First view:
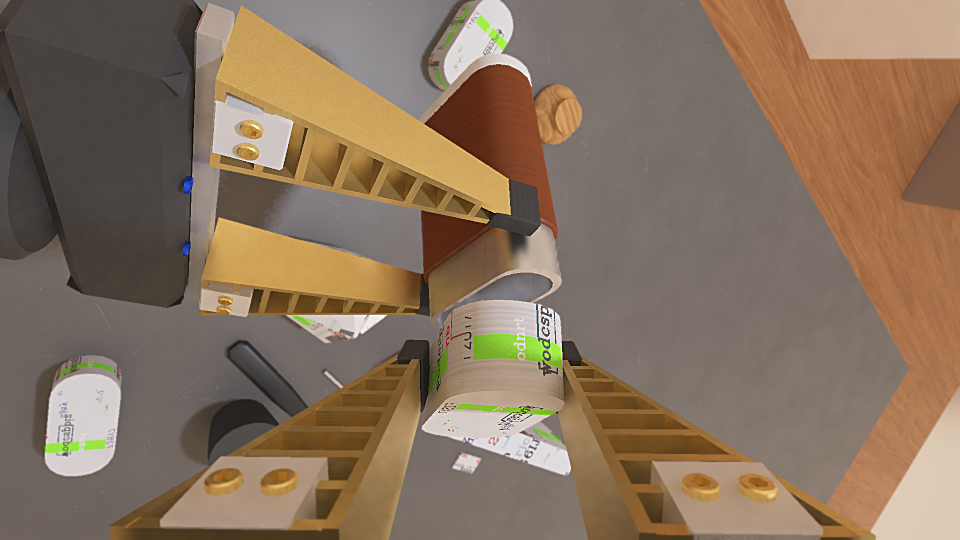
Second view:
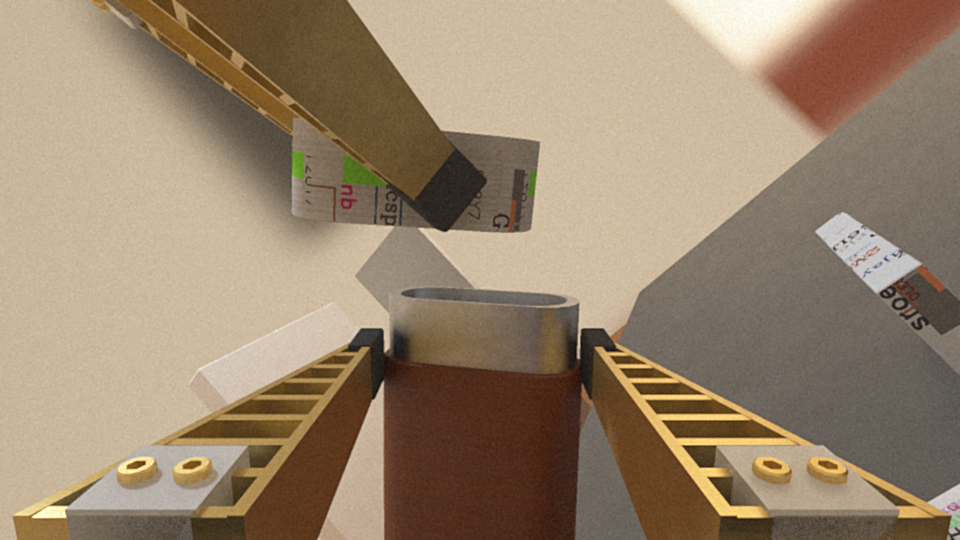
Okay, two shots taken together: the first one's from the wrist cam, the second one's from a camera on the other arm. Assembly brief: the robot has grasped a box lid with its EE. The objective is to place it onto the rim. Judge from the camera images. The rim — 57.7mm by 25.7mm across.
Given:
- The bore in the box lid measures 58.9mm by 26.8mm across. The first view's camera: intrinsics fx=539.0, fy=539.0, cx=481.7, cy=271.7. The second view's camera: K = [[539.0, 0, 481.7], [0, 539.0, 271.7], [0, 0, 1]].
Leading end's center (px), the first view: [487, 340]
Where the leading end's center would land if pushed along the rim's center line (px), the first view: [480, 275]
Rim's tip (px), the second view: [482, 295]
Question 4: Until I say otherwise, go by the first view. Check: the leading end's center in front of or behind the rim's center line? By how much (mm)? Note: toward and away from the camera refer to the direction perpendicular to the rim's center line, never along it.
23.2 mm in front
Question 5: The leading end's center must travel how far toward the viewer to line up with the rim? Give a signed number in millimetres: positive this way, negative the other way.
-23.2
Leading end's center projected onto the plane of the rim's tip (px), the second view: [414, 302]
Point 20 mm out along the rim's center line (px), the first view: [498, 356]
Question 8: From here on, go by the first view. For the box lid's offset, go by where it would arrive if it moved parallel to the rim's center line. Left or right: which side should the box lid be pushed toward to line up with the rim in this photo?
right
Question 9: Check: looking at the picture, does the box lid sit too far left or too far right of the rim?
Too far left
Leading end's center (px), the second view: [415, 220]
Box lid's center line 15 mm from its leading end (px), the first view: [486, 389]
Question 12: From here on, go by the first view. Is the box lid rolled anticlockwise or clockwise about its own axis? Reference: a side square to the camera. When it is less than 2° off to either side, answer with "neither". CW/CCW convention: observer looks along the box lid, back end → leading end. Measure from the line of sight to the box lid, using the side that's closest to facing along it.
Clockwise
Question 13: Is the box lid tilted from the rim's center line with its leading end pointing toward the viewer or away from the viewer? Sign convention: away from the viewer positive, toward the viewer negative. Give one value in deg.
-1
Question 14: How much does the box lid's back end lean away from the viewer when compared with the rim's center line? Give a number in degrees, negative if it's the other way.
1
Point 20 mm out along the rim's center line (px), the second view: [484, 229]
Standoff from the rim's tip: 22.8 mm
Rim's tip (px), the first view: [492, 303]
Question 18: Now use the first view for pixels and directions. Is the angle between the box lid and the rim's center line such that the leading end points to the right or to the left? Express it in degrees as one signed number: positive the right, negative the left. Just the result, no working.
6
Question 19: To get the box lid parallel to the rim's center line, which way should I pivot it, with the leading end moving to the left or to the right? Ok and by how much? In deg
6° left
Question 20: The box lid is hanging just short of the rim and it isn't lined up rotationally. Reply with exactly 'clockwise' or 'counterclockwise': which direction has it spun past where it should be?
counterclockwise
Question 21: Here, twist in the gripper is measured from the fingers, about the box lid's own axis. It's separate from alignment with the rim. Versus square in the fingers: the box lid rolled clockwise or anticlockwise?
Clockwise
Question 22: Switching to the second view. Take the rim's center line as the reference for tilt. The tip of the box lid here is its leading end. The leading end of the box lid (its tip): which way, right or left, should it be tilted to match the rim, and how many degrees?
Right, 3°
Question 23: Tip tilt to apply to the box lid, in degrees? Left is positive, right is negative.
-3°
